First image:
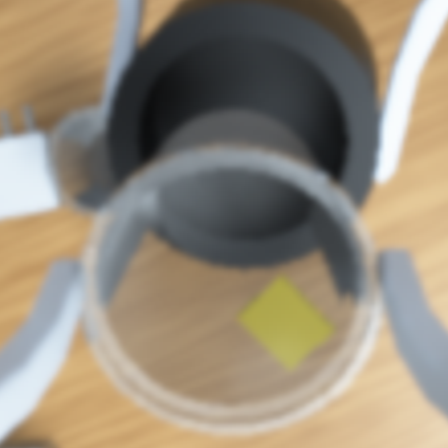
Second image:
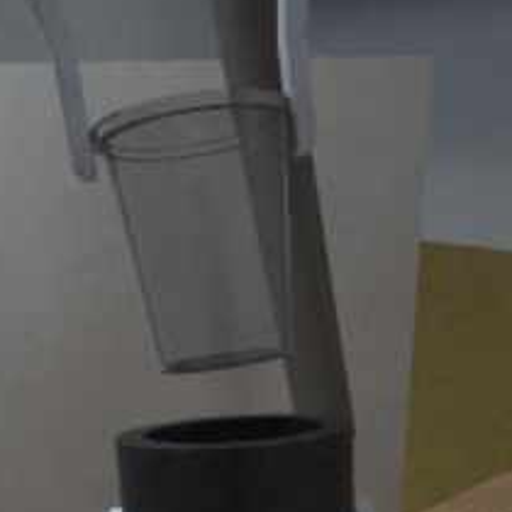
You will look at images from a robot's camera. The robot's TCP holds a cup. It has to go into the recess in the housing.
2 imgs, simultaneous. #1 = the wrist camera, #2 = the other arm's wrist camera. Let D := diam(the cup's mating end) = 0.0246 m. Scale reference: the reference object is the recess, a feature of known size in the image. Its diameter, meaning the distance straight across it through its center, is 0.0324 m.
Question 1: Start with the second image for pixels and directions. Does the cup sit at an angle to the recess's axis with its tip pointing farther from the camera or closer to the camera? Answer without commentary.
Farther

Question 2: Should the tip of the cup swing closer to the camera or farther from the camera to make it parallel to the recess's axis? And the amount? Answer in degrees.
3° closer

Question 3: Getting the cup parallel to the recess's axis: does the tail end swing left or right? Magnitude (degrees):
5° right

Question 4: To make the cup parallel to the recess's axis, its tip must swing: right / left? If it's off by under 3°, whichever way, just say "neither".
Left

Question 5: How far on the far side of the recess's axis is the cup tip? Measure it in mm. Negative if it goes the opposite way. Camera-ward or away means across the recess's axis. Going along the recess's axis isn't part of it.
4

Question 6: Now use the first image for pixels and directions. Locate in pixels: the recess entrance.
(242, 141)

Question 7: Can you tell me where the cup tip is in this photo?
(234, 193)

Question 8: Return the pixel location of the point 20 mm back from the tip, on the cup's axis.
(232, 239)

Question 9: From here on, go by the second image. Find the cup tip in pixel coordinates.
(225, 362)

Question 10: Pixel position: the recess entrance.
(232, 428)

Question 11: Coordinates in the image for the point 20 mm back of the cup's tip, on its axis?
(209, 247)

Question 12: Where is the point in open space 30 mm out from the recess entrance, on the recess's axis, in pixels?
(222, 253)

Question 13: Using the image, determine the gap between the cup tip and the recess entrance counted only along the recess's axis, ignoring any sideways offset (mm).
12

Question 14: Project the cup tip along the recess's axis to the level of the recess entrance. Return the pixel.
(229, 425)

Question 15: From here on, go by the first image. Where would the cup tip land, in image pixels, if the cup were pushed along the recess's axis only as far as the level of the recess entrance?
(242, 169)

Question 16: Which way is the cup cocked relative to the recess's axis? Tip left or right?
Left

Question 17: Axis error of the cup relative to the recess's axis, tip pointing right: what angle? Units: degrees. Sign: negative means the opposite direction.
-4

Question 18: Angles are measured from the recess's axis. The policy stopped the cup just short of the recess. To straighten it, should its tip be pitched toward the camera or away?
Its tip should be pitched toward the camera.

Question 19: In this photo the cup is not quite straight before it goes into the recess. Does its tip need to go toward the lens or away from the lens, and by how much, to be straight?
Toward the lens, 3°
